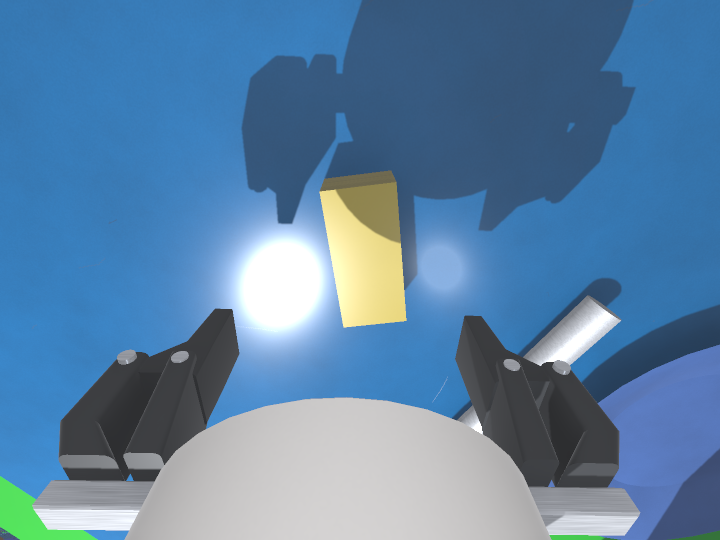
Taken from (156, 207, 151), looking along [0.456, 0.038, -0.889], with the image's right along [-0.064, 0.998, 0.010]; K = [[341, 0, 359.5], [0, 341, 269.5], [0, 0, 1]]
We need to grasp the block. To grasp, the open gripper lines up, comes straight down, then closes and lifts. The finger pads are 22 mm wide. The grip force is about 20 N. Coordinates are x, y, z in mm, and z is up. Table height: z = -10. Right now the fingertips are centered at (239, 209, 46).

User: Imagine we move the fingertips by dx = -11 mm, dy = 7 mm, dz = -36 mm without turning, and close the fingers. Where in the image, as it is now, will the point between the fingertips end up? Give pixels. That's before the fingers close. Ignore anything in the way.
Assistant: (367, 269)

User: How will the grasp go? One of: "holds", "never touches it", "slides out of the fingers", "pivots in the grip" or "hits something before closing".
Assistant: holds

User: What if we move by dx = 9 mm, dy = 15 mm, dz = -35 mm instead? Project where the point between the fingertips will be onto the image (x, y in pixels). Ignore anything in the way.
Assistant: (379, 307)
